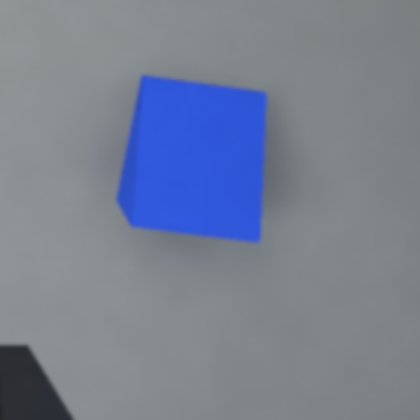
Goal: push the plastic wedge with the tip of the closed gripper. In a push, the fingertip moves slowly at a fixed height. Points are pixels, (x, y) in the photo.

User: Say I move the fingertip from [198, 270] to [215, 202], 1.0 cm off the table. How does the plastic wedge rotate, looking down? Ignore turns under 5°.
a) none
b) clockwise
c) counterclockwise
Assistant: c
